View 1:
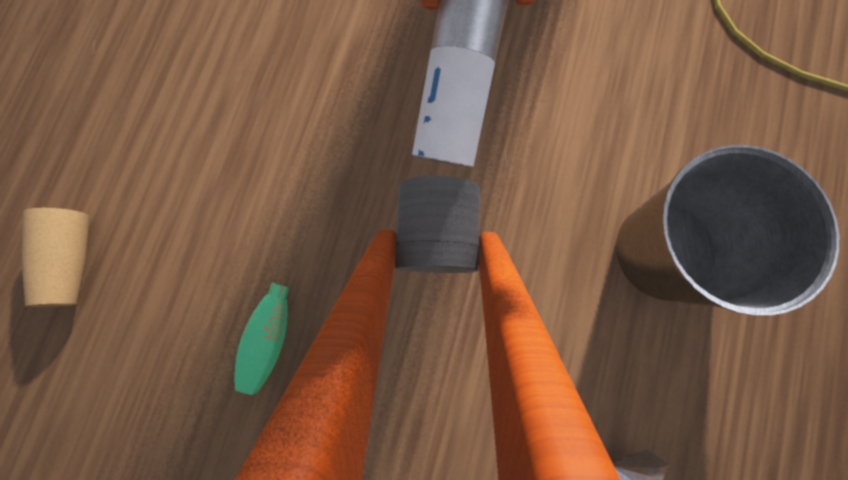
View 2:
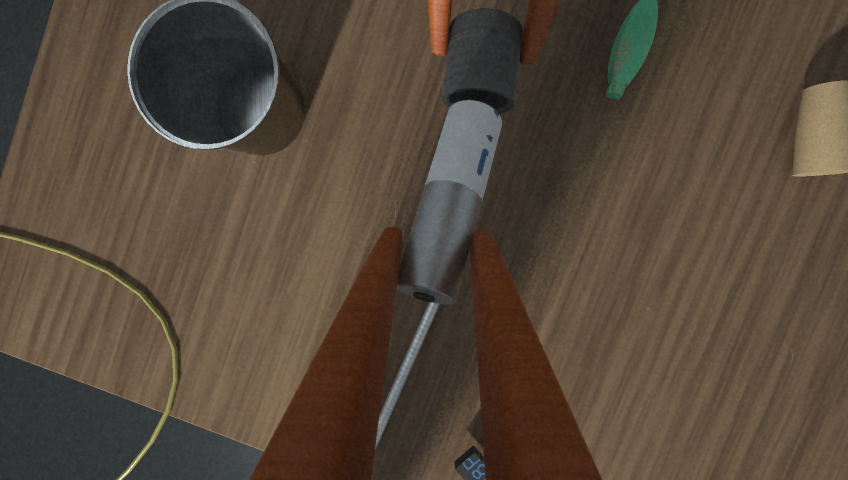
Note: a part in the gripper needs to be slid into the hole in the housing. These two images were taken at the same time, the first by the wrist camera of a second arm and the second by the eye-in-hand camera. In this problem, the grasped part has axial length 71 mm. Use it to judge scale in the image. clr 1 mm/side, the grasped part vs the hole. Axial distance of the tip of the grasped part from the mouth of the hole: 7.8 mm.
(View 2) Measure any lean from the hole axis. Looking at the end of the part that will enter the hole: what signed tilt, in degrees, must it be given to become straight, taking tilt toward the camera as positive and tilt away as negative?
19°
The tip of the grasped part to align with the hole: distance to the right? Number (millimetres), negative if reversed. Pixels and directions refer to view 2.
0.5
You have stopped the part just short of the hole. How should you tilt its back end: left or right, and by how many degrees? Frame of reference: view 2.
Right, 8°
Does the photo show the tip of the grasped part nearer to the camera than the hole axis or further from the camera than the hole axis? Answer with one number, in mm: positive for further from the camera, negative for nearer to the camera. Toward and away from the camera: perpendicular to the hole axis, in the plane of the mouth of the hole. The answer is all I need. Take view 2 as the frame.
-4.9
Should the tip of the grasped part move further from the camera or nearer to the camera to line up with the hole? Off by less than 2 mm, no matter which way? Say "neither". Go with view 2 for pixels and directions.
Further
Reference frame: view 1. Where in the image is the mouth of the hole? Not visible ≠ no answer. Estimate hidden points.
[439, 188]
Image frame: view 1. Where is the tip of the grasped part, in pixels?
[442, 161]
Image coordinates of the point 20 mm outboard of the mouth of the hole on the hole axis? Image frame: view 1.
[440, 133]
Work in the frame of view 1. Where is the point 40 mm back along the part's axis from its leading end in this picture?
[467, 35]
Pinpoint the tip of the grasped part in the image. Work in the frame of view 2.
[474, 118]
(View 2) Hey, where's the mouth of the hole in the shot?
[477, 102]
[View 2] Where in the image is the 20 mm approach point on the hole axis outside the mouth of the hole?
[472, 154]
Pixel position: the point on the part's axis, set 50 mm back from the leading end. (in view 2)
[440, 239]
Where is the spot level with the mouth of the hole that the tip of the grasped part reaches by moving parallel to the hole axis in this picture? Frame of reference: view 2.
[477, 98]
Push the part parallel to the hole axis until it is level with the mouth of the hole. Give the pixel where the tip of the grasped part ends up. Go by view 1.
[441, 184]
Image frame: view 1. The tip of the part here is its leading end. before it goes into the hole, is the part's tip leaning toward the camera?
no
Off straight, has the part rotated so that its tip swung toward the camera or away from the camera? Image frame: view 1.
Away from the camera
